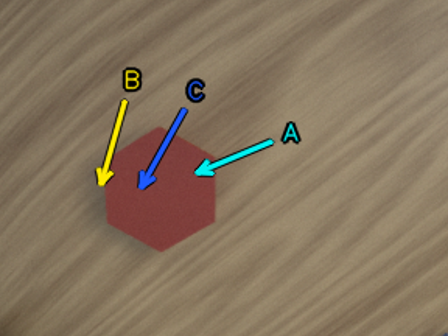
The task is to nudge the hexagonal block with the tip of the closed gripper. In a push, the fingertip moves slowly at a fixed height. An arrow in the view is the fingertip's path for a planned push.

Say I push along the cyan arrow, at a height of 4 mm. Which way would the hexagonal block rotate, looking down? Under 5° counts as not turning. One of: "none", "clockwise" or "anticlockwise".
none

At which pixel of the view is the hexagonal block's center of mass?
(160, 189)

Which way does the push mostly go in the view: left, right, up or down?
left
